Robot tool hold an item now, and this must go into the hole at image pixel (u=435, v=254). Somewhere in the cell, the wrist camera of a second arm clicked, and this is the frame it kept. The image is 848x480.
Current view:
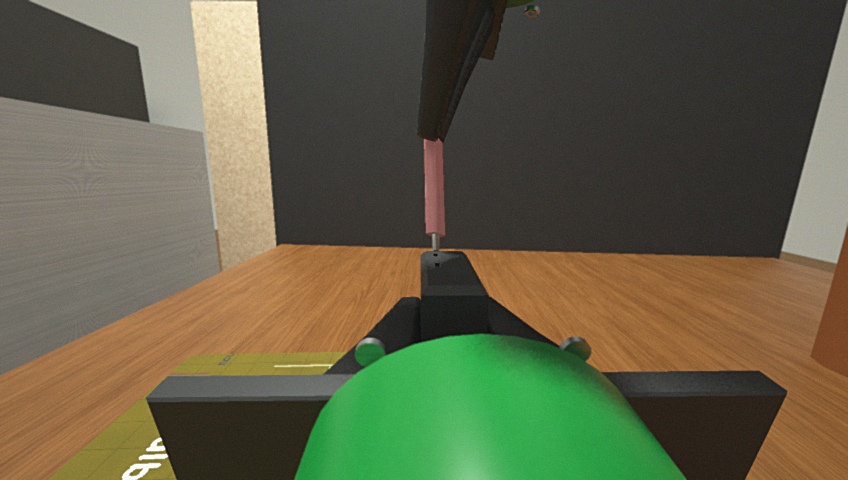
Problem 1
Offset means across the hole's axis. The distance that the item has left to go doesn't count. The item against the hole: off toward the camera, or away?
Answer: toward the camera
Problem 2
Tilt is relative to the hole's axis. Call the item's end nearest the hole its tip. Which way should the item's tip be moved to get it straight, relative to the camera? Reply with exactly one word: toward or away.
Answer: away
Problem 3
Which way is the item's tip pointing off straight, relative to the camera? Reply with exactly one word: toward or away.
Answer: toward
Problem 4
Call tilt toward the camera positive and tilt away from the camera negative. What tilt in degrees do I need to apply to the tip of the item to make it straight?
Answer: -23°
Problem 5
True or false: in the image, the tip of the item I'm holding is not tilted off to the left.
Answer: True
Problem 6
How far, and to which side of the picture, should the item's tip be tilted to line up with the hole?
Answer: 2° to the left
